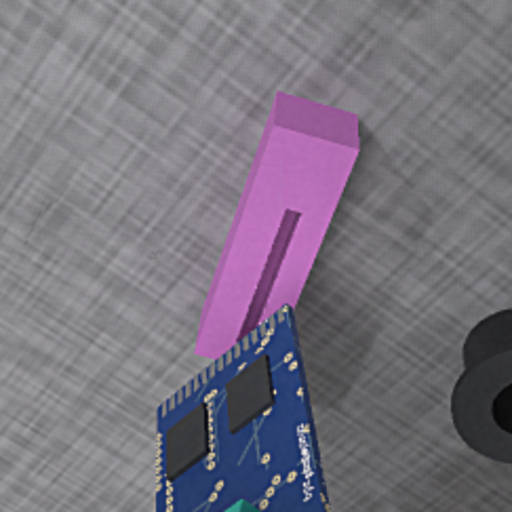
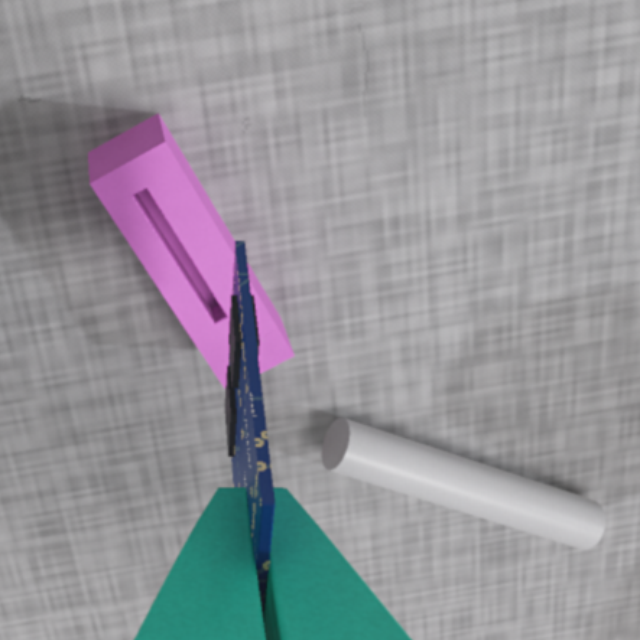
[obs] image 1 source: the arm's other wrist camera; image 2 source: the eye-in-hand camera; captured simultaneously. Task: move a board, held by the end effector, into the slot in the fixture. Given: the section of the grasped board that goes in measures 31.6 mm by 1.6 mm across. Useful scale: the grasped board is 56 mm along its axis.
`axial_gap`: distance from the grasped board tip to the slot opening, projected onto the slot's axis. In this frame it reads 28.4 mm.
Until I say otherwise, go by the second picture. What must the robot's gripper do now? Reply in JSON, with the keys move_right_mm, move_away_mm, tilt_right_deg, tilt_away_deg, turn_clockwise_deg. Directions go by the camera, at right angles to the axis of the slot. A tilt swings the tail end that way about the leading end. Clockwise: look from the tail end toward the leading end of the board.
{"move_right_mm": -6.6, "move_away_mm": 1.6, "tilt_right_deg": 6, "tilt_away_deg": -4, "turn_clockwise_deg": -29}
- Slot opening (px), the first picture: (267, 280)
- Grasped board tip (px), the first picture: (222, 359)
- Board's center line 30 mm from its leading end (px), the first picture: (232, 482)
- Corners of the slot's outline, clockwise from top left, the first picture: (286, 209), (301, 213), (250, 345), (236, 341)
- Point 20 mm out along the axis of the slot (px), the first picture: (262, 341)
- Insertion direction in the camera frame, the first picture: [0.13, -0.56, 0.82]
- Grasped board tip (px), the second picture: (235, 319)
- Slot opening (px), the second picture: (181, 258)
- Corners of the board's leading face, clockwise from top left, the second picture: (234, 240), (244, 240), (235, 390), (226, 390)
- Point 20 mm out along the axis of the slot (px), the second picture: (193, 311)
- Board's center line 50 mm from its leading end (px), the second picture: (256, 554)
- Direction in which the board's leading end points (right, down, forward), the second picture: [0.00, -0.56, 0.83]
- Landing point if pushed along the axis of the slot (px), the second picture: (213, 243)
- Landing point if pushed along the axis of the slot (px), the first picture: (234, 270)

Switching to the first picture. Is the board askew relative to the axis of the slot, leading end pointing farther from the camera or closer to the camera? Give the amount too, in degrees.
Farther, 1°

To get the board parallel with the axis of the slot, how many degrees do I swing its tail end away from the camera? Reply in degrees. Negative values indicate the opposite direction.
1
